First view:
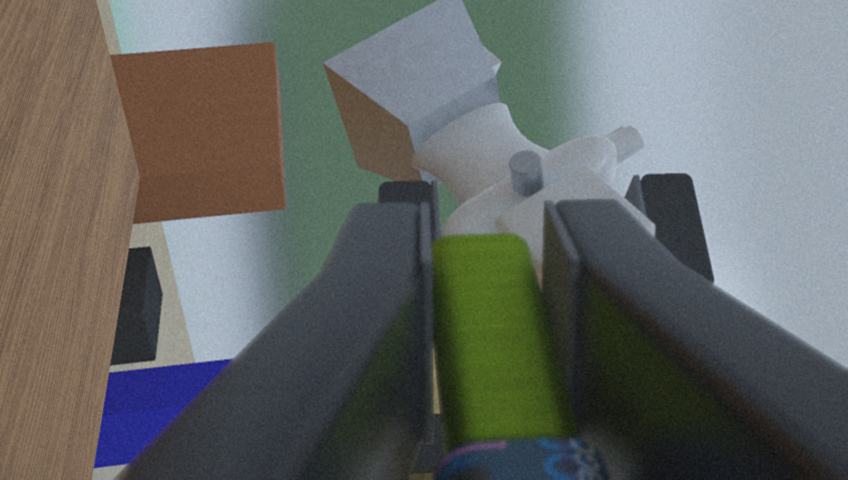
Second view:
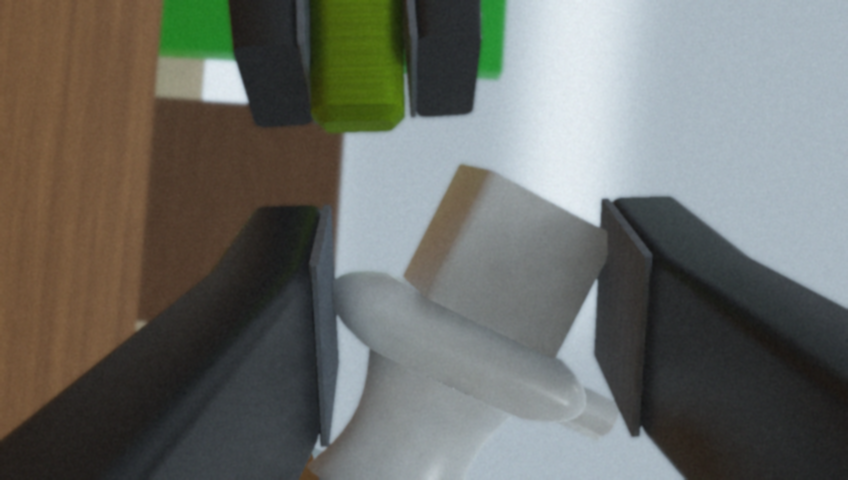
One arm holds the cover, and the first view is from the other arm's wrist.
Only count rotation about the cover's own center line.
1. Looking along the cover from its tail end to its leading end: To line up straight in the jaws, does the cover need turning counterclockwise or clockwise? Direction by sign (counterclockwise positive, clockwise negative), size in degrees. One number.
12
